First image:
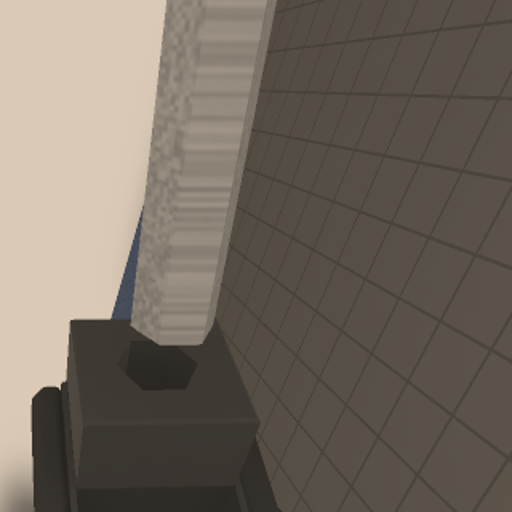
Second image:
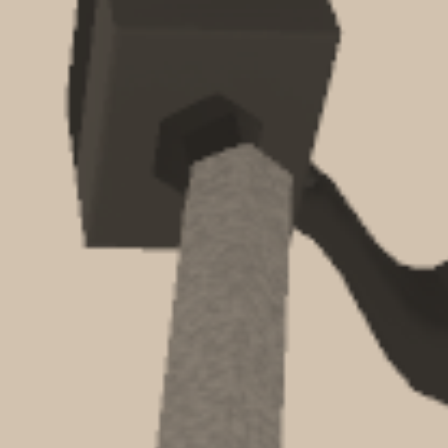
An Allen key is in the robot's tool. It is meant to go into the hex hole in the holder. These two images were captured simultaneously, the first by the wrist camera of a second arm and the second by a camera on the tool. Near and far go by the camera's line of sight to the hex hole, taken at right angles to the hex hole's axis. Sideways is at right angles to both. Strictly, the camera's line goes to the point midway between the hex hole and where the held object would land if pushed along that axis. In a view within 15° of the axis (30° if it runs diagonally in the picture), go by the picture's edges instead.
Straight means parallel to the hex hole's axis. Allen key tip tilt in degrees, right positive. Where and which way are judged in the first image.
3

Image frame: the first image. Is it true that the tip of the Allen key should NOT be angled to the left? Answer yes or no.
no

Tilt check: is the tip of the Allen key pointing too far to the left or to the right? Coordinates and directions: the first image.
right

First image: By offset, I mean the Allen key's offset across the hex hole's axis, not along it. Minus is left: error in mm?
0.7 mm

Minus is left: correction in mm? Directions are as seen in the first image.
-0.7 mm

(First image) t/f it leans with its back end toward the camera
false

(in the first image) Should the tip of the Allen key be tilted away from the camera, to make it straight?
Yes

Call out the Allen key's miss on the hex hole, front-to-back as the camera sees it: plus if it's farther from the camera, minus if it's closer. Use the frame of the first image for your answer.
-1.4 mm

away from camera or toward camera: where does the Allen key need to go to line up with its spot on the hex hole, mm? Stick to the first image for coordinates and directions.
away from camera, 1.4 mm
